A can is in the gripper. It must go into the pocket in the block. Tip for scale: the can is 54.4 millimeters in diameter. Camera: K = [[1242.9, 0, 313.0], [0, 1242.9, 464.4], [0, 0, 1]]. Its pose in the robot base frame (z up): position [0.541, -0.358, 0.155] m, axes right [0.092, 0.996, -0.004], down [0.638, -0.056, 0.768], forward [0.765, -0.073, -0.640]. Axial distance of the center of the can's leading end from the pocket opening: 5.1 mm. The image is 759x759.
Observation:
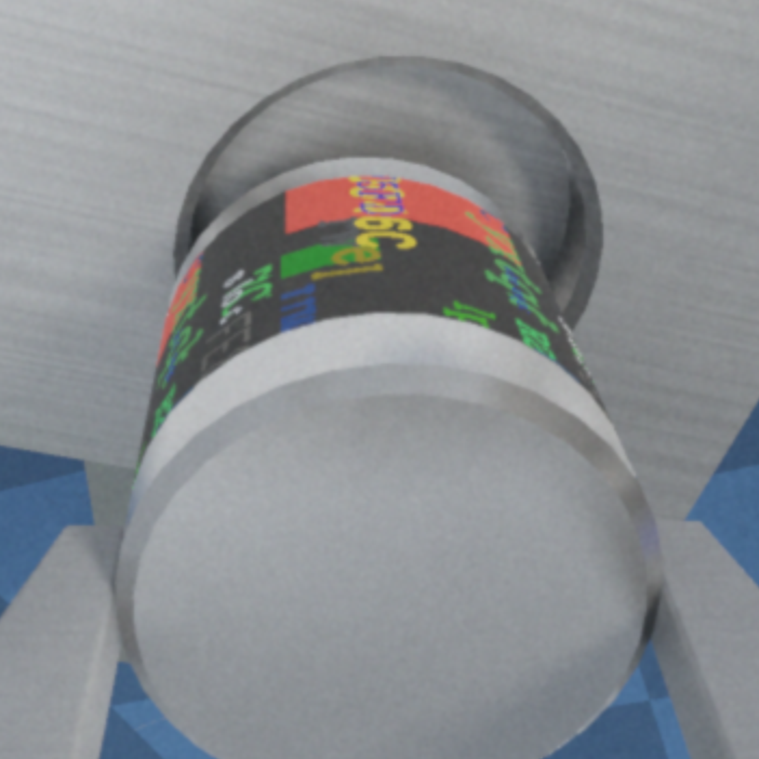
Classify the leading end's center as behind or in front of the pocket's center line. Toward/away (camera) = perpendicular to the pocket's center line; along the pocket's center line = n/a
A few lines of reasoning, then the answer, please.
Leading end at (358, 341), pocket at (388, 266)
Gap along the axis ≈ 5.1 mm
Pushed straight in, it lands at (356, 322)
Its miss has a component of 49.6 px away from the viewer
Scale that way ≈ 5.99 px/mm
Offset = 49.6 / 5.99 = 8.3 mm
So: behind
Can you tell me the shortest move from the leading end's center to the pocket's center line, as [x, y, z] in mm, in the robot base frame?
[-8.5, 5.2, -1.9]
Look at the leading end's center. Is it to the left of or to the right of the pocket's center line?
left
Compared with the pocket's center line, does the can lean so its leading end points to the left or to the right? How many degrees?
0°
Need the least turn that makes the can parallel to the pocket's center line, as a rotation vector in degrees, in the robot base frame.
[-1, 8, -1]
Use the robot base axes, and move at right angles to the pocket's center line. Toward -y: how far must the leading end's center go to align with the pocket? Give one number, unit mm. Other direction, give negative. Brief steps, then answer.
Move to the right ≈ 5.9 mm, along [-0.06, 0.99, -0.08]
Move away from the viewer ≈ -8.3 mm, along [0.98, 0.08, 0.17]
y: 5.9 × 0.99 + -8.3 × 0.08 = 5.2 mm
So: -5.2
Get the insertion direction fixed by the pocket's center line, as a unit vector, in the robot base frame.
[0.18, -0.07, -0.98]
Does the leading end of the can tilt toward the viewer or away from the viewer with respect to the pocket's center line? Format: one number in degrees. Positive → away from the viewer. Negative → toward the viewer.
8
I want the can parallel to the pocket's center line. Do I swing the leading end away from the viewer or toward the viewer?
toward
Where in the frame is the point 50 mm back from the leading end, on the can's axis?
(381, 544)
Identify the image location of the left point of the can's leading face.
(185, 370)
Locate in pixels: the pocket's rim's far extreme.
(411, 421)
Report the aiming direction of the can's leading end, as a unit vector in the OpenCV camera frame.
[-0.02, -0.52, 0.85]
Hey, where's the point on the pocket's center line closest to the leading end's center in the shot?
(392, 285)
